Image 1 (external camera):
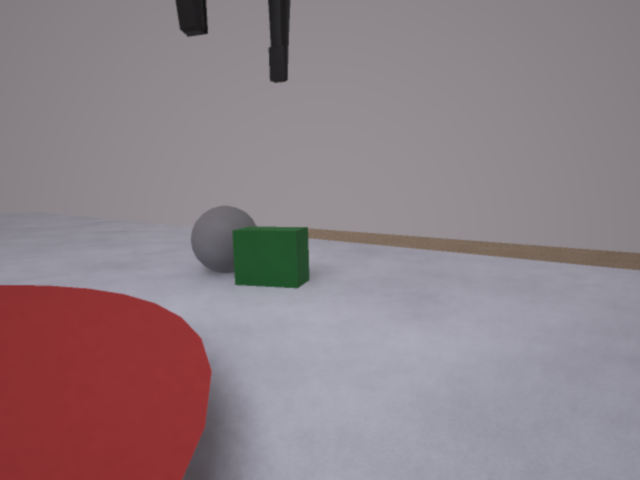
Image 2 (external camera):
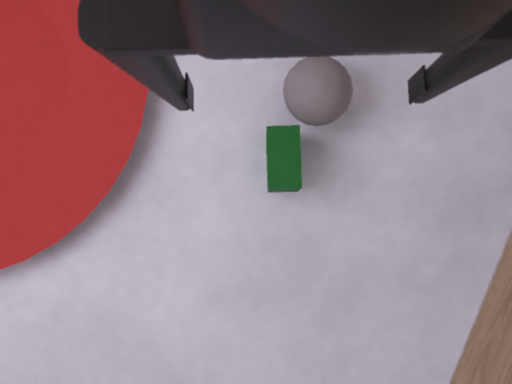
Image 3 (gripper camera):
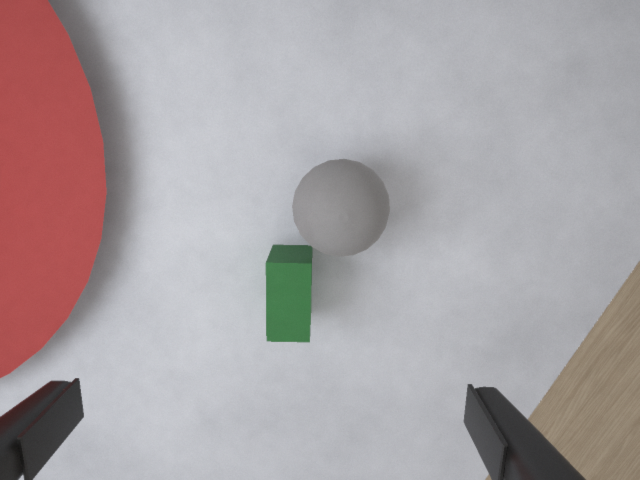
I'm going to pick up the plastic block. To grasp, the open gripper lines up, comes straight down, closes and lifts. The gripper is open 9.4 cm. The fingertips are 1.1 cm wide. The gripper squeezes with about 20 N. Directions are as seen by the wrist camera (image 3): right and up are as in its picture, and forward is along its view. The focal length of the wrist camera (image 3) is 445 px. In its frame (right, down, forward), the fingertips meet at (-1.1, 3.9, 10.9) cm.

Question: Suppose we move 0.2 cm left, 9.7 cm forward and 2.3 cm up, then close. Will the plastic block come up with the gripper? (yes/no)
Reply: yes

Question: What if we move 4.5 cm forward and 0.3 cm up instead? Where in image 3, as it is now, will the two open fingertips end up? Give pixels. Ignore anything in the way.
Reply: (151, 342) and (423, 346)

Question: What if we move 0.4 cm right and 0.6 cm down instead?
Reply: (97, 421) and (480, 427)

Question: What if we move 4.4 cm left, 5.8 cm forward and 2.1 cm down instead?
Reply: (49, 398) and (299, 402)

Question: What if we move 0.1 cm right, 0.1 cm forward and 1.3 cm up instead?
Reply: (88, 344) and (468, 350)

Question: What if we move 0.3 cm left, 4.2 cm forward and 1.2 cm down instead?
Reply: (140, 389) and (417, 393)

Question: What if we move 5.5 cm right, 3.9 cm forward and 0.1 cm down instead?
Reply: (311, 358) and (592, 362)

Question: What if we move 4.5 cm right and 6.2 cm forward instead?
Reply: (285, 340) and (528, 344)
